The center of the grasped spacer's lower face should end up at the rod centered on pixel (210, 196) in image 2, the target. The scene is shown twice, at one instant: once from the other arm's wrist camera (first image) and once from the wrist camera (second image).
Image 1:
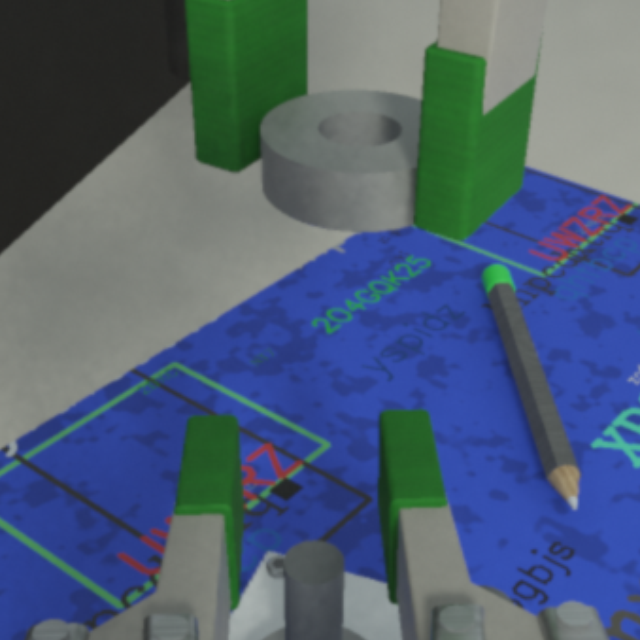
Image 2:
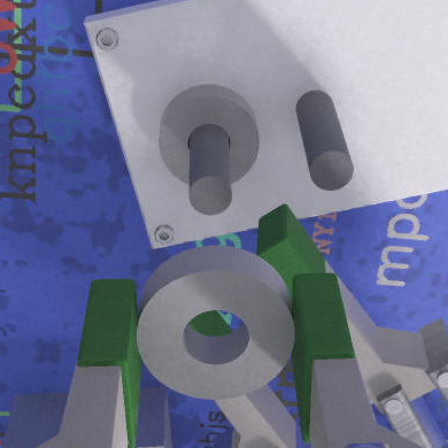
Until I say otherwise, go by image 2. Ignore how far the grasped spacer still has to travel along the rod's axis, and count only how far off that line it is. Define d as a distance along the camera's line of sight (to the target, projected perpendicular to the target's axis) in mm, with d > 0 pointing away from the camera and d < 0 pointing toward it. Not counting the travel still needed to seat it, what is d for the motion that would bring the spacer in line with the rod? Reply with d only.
12.2
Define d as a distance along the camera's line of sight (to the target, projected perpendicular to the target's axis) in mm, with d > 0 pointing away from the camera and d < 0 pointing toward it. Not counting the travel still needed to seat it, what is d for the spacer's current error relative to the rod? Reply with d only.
-12.2
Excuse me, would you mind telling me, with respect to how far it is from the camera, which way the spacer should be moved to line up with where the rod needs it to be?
Farther from the camera
